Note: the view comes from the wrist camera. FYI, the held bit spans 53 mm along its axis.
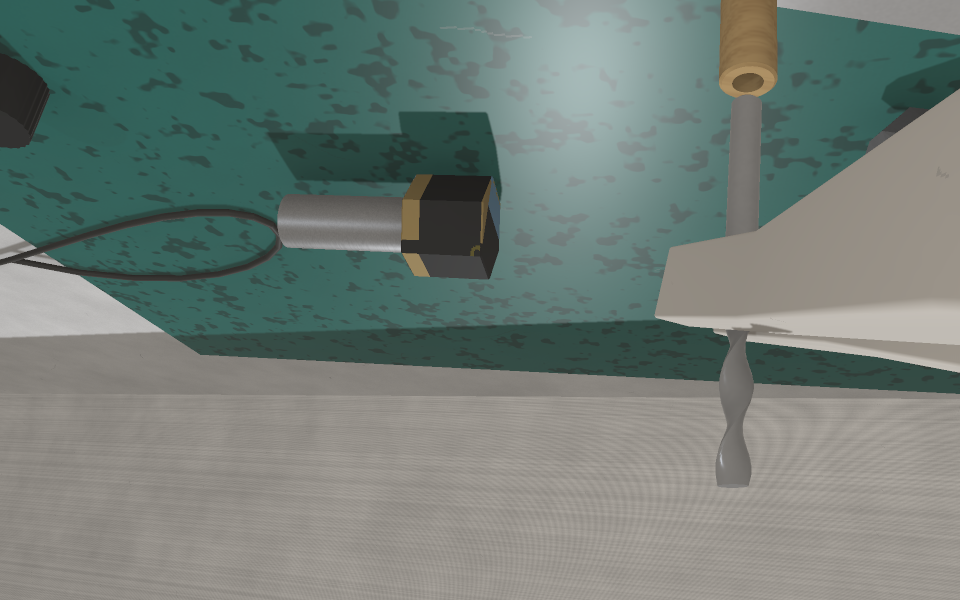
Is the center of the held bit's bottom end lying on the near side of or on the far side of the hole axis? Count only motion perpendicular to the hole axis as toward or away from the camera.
Near side
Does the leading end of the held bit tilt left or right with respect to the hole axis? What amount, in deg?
Right, 1 degree
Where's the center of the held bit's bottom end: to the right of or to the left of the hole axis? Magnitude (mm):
Left, 0.2 mm
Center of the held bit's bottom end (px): [746, 101]
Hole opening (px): [747, 82]
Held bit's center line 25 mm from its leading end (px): [740, 265]
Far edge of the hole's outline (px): [747, 92]
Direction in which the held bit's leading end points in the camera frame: [0.15, -0.92, 0.37]
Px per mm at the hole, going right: 7.5
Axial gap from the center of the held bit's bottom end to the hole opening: 4.8 mm
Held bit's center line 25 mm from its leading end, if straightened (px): [745, 265]
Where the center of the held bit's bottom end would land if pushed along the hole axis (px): [746, 73]
